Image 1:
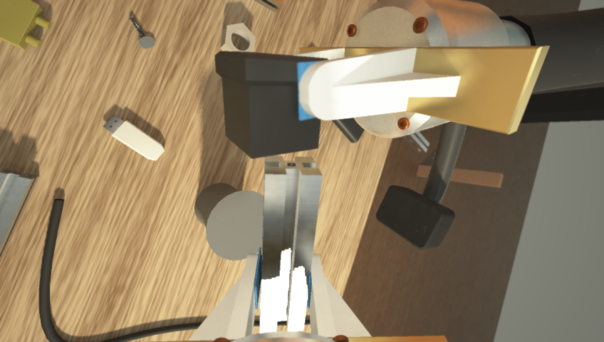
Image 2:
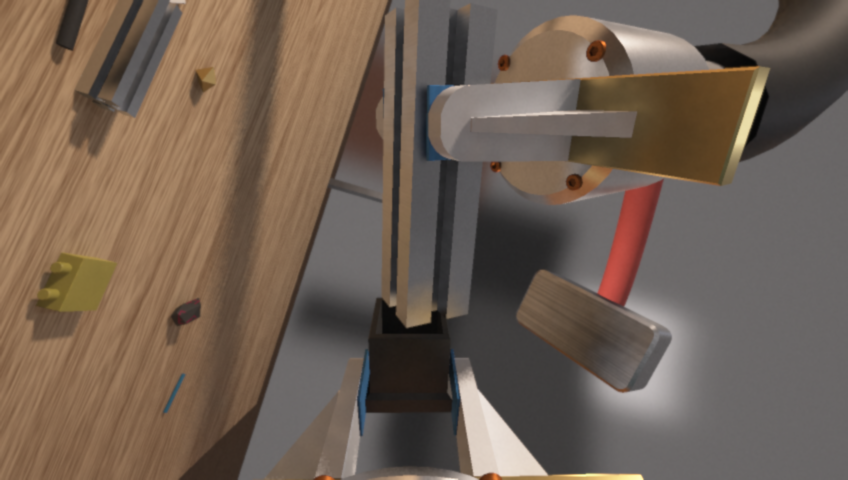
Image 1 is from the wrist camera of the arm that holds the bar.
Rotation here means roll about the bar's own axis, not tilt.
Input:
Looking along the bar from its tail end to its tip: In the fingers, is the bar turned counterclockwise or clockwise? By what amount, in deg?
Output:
Clockwise, 5°

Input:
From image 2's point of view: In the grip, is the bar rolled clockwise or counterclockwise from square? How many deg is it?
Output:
Clockwise, 5°
